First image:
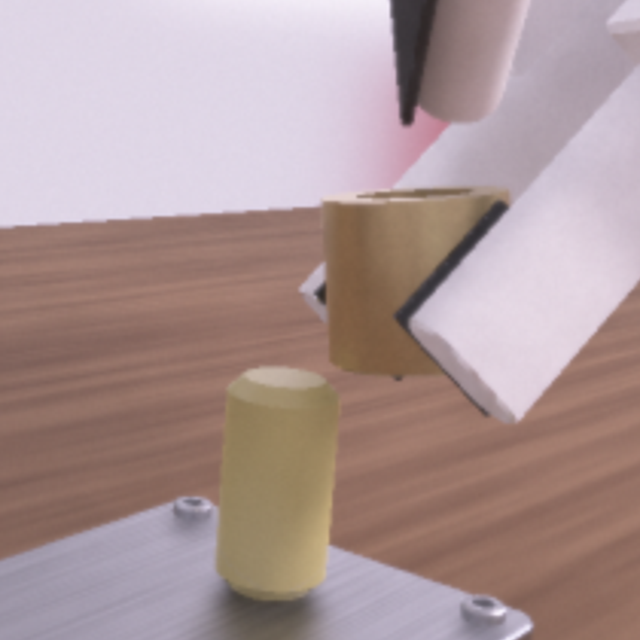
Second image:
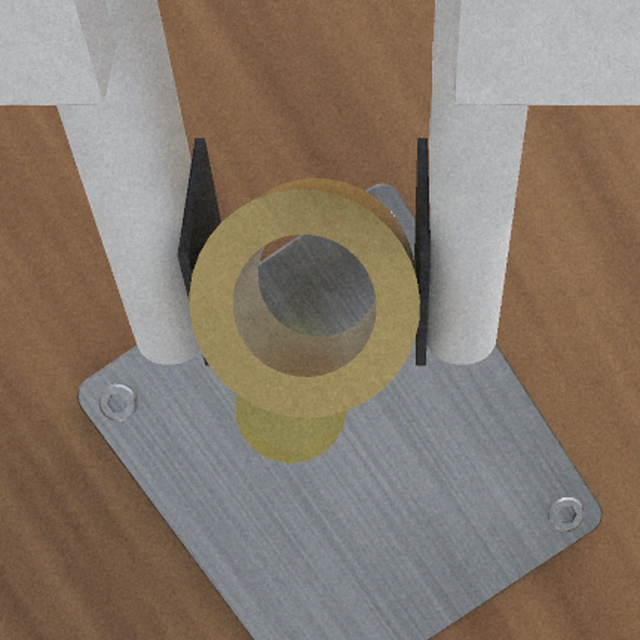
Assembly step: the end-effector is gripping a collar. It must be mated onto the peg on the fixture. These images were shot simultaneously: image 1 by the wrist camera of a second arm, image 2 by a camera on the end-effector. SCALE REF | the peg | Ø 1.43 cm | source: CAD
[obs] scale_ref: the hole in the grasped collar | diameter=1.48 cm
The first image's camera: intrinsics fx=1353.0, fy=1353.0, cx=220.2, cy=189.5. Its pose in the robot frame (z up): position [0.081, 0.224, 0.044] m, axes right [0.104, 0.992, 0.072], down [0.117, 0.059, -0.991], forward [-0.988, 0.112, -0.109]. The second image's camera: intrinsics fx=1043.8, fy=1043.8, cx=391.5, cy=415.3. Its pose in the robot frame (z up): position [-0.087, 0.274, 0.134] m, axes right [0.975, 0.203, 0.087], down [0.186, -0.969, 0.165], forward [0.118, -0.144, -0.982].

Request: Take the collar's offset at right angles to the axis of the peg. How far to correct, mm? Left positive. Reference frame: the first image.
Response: 17.0 mm
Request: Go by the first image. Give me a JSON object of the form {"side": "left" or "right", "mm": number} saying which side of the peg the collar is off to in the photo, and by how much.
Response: {"side": "right", "mm": 17.0}
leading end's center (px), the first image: (422, 358)
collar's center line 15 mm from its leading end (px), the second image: (309, 297)
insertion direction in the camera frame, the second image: [-0.09, -0.16, 0.98]
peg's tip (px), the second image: (290, 411)
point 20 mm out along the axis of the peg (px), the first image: (297, 220)
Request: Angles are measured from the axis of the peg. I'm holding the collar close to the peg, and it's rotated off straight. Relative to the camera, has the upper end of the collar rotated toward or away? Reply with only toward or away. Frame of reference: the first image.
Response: away
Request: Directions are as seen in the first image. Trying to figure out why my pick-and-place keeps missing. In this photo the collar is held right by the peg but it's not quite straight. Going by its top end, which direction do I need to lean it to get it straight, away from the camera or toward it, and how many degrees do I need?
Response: Toward the camera, 2°
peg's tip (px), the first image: (285, 377)
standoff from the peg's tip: 3.3 mm
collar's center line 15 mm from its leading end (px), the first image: (416, 240)
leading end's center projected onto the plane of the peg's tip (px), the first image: (420, 383)
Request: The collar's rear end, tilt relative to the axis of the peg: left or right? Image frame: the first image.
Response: left
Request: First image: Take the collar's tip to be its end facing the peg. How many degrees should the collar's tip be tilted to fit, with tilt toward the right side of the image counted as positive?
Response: -8°
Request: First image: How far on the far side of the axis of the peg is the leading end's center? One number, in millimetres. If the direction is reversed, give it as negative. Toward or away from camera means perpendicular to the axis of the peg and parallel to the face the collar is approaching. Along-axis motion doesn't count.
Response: 3.7
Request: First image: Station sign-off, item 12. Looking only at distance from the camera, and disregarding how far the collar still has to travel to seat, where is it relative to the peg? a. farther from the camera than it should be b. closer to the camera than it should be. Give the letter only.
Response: a
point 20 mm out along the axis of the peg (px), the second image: (289, 441)
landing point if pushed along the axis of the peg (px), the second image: (318, 276)
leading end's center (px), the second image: (318, 277)
